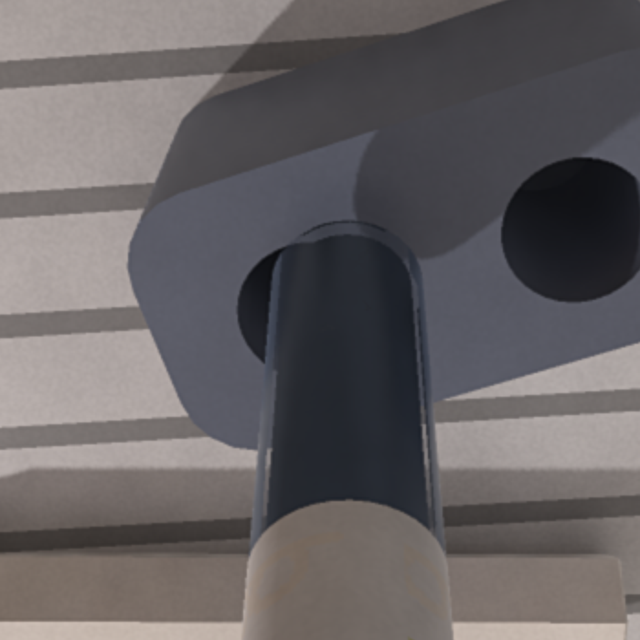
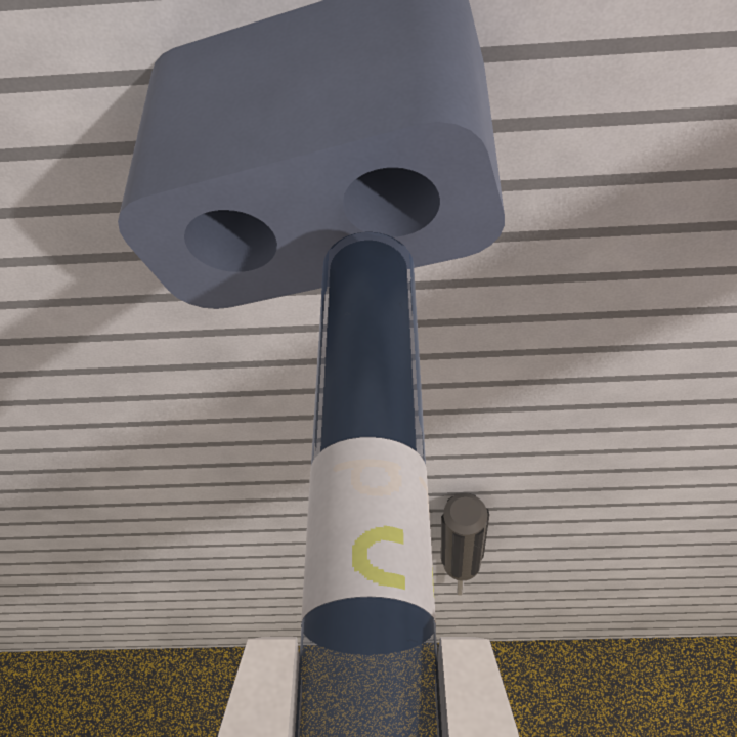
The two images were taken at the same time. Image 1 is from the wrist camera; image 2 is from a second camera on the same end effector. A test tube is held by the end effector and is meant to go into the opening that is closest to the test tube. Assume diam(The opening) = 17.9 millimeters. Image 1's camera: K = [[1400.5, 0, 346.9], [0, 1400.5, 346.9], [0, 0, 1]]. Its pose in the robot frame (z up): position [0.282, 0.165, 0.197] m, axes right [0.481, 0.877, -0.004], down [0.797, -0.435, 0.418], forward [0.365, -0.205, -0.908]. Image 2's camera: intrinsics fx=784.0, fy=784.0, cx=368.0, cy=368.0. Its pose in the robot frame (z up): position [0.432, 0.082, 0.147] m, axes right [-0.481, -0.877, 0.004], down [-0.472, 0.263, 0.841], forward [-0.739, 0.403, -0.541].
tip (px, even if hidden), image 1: (347, 281)
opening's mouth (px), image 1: (312, 312)
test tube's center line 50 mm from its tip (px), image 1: (347, 604)
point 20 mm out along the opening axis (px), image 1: (306, 387)
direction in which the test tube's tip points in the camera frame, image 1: [0.00, -0.57, 0.82]
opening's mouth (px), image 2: (391, 204)
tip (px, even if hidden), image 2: (368, 264)
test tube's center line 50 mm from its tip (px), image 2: (368, 491)
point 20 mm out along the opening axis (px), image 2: (393, 289)
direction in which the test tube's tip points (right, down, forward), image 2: [0.00, -0.74, 0.68]
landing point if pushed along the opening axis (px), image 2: (368, 231)
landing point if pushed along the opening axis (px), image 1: (347, 255)
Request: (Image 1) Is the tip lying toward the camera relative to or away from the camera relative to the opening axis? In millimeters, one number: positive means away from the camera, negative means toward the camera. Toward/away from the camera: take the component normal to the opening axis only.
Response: -7.5
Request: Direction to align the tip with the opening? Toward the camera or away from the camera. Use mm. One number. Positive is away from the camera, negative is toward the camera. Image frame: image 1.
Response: +7.5
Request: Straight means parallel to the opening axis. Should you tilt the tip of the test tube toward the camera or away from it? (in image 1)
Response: away
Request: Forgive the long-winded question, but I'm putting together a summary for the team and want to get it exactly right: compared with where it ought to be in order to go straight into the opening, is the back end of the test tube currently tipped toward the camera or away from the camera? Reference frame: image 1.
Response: Away
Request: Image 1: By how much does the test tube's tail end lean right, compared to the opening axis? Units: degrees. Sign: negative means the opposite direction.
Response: +0.7
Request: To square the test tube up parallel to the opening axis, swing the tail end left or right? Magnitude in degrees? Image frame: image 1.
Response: left, 0.7°
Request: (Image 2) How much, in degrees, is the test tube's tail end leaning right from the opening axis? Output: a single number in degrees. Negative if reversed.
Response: 0.0
